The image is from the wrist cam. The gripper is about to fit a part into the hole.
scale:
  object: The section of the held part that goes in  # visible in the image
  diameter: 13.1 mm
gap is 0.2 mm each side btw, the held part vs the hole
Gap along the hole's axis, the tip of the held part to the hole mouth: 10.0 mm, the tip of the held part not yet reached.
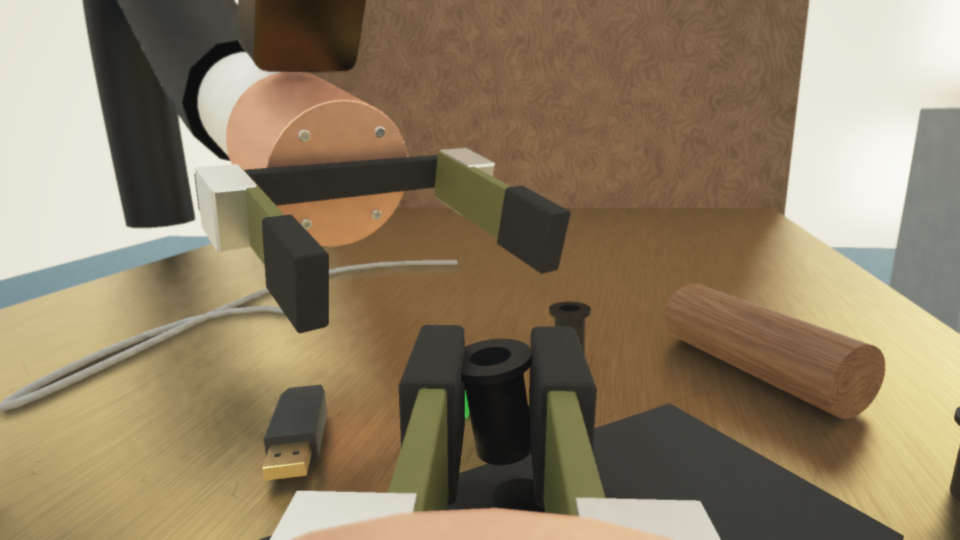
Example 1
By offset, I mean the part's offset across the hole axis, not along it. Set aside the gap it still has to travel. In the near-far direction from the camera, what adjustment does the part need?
Move it nearer the camera.
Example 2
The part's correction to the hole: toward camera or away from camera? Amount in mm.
Toward camera, 4.2 mm.
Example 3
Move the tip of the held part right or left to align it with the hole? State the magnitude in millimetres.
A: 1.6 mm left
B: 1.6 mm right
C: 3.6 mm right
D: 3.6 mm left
C
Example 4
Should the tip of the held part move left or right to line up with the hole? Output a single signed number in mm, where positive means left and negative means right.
-3.6
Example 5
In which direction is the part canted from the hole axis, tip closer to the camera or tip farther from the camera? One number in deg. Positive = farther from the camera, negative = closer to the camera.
2
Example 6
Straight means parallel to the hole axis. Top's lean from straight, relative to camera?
2° toward the camera.
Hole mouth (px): (522, 496)
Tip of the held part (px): (504, 447)
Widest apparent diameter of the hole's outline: 60 px
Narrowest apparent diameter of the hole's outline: 39 px
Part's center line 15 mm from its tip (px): (495, 388)
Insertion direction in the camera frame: [0.04, 0.96, 0.28]
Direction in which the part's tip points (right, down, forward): [0.15, 0.94, 0.30]
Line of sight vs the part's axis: 56°
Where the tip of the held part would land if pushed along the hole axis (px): (505, 485)
